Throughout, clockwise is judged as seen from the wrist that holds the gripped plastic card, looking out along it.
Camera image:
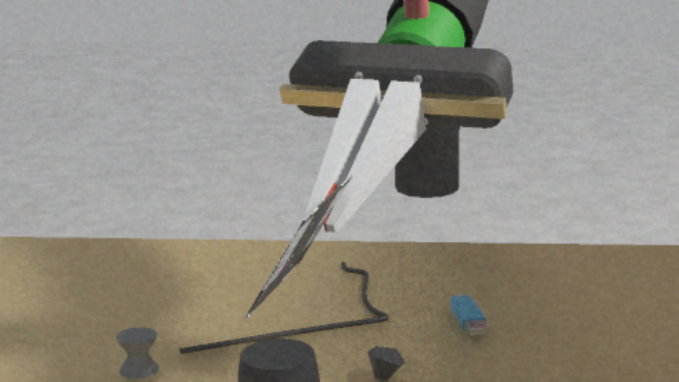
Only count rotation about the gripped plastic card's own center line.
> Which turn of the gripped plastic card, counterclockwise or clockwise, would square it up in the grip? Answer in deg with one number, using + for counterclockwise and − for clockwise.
-31
